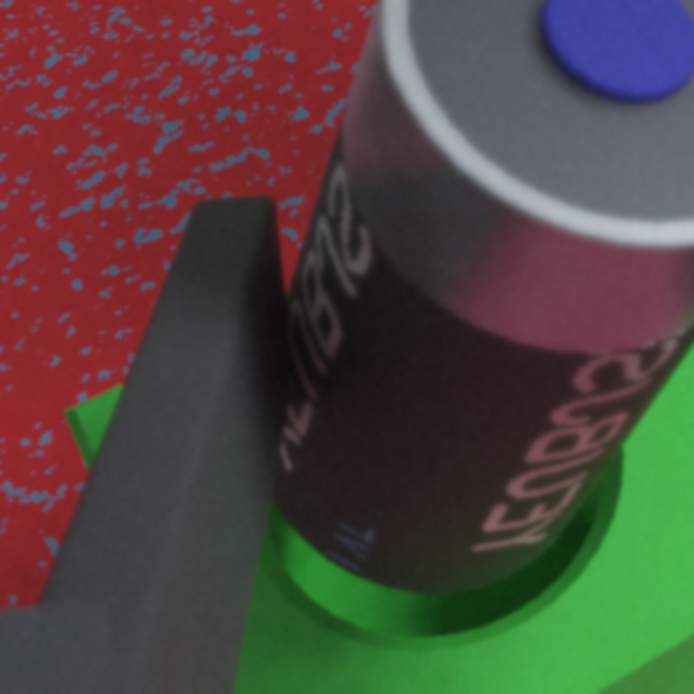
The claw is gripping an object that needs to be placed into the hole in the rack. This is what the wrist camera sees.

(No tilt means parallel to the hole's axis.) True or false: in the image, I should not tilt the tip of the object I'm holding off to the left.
True
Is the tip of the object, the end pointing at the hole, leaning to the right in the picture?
No
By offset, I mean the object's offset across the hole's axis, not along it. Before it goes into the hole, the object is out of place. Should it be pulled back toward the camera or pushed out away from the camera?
Pushed out
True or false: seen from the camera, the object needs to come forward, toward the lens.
False
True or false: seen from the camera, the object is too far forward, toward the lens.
True
